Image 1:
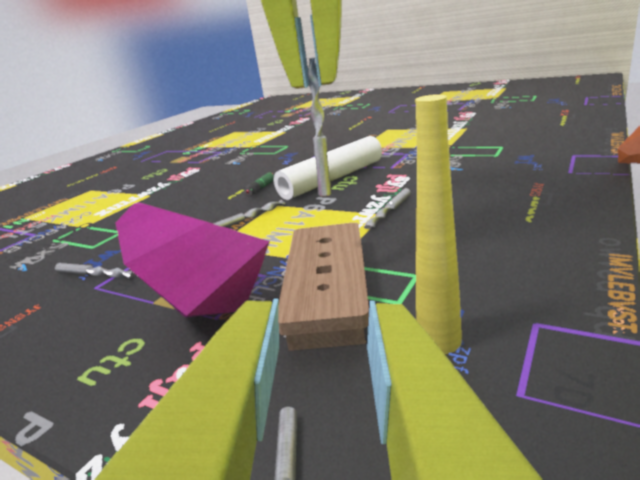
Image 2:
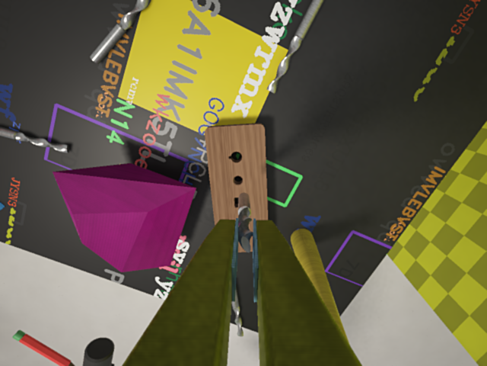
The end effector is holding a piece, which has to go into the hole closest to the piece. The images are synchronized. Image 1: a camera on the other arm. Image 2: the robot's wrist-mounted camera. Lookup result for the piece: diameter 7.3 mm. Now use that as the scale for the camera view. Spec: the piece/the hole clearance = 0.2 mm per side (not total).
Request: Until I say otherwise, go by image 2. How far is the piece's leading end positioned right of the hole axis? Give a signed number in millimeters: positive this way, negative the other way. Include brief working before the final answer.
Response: Leading end at [243, 197], hole at [238, 180]
Gap along the axis ≈ 37.7 mm
Pushed straight in, it lands at [244, 179]
Its miss has a component of 6.4 px right
Scale that way ≈ 1.24 px/mm
Offset = 6.4 / 1.24 = 5.2 mm
Final answer: 5.2
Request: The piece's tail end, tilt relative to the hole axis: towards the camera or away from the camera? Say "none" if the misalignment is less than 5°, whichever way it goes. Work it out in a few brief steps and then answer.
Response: If it were straight, the piece would be seen about 23° from end-on
It's seen about 15° from end-on
Its tail end leans 23 - 15 = 8° towards the camera, so its leading end points away from the camera
Final answer: Towards
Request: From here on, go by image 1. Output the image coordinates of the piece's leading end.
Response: [325, 195]
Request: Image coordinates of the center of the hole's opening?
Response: [324, 254]
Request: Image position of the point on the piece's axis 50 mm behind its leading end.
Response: [316, 105]
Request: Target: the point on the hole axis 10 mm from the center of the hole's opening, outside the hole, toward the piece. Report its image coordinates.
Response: [322, 239]
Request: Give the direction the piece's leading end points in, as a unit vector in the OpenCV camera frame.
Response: [0.10, 0.95, 0.29]
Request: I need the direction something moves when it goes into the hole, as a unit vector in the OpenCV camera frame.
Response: [0.14, 0.89, 0.43]
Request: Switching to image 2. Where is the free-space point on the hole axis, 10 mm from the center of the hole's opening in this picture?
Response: [237, 184]
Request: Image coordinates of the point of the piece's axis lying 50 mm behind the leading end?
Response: [245, 223]
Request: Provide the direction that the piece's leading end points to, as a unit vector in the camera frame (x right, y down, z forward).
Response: [-0.01, -0.20, 0.98]
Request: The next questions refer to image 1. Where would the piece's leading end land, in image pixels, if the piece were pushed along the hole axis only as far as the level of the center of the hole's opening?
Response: [333, 252]
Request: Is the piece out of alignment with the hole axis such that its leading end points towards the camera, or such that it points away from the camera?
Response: Towards
